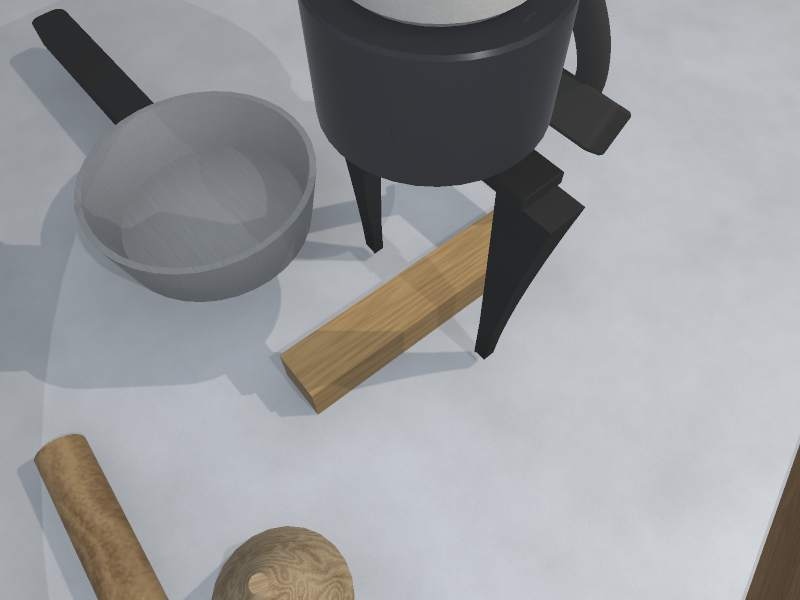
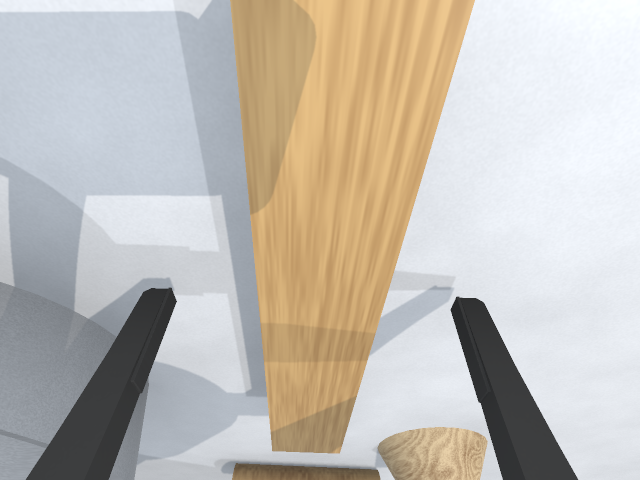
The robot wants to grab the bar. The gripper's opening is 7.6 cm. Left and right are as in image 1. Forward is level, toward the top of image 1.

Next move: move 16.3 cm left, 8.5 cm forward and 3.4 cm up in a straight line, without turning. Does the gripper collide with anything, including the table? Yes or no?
Yes
